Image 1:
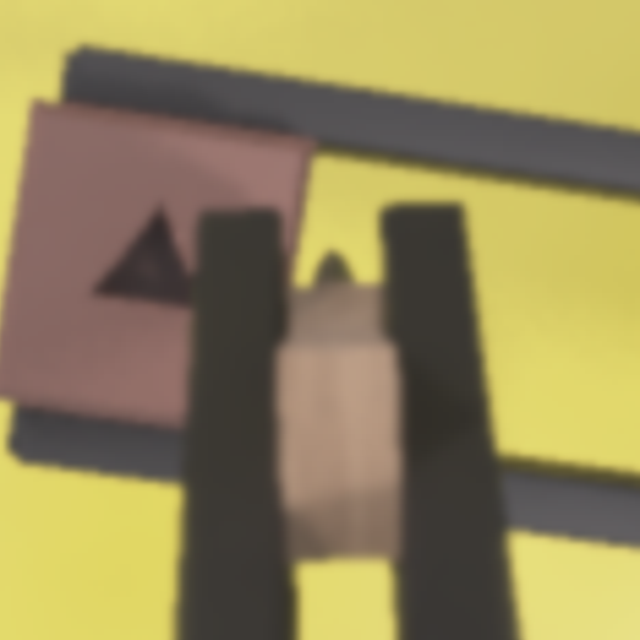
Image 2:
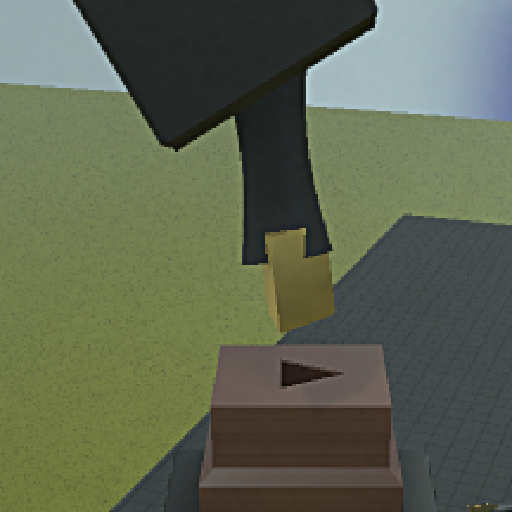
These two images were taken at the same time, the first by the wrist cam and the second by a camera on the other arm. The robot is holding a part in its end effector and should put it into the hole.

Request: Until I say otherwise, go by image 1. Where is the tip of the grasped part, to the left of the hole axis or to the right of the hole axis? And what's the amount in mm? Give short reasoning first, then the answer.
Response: Leading end at (334, 308), hole at (152, 270)
Gap along the axis ≈ 11.1 mm
Pushed straight in, it lands at (322, 304)
Its miss has a component of 169.8 px to the right
Scale that way ≈ 13.97 px/mm
Offset = 169.8 / 13.97 = 12.2 mm
So: 12.2 mm right

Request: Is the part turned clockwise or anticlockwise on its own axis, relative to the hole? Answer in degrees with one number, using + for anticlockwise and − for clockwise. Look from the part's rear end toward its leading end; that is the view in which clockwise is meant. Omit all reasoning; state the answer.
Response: +11

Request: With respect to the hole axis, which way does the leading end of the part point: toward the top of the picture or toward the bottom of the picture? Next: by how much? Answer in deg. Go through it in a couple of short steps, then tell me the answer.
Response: Leading end at (334, 308)
50 mm back along its center line: (339, 439)
If it were straight, that would be at (415, 334)
The difference has a component of 105.1 px toward the bottom of the picture
At about 20.44 px/mm, that's 105.1 / 20.44 = 5.1 mm
Its rear end leans asin(5.1 / 50) = 6° that way, so its leading end points toward the top of the picture
So: 6 degrees up

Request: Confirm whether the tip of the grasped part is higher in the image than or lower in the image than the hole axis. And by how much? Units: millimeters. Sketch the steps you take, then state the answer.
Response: Leading end at (334, 308), hole at (152, 270)
Gap along the axis ≈ 11.1 mm
Pushed straight in, it lands at (322, 304)
Its miss has a component of 33.9 px toward the bottom of the picture
Scale that way ≈ 13.85 px/mm
Offset = 33.9 / 13.85 = 2.4 mm
So: 2.4 mm lower

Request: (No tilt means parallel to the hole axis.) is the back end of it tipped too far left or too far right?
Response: left

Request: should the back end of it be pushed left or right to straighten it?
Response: right
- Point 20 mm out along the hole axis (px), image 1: (155, 274)
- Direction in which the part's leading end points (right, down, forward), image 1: [0.00, -0.11, 0.99]
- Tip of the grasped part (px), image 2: (294, 321)
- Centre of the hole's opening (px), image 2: (301, 373)
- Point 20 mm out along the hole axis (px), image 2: (301, 204)
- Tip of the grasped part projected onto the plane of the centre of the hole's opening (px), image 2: (295, 418)
